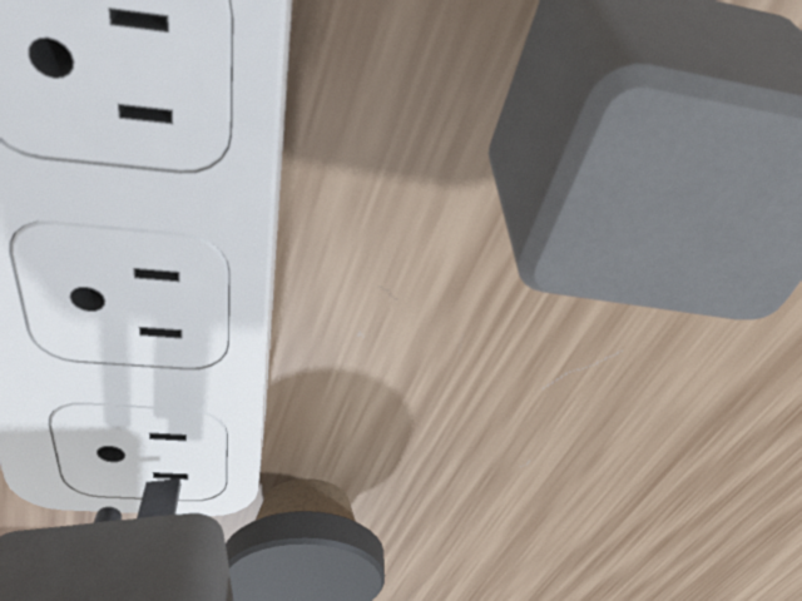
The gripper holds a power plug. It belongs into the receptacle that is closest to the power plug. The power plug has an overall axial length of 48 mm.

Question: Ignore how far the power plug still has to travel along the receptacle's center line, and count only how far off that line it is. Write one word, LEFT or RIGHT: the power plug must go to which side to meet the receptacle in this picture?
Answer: LEFT

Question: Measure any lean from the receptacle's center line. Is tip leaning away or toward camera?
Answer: away

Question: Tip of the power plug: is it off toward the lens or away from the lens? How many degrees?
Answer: Away from the lens, 18°

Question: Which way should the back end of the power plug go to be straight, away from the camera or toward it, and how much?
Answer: Away from the camera, 18 degrees.

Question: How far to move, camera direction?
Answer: 5 mm toward the camera.

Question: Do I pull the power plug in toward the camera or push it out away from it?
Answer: Pull it in toward the camera, 5 mm.

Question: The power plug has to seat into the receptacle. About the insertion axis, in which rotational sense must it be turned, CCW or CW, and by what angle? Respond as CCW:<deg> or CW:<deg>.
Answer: CW:8

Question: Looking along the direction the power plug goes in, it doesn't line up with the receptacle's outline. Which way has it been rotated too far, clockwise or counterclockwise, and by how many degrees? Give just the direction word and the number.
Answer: counterclockwise 8

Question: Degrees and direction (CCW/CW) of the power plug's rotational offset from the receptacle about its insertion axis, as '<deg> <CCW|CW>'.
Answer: 8 CCW
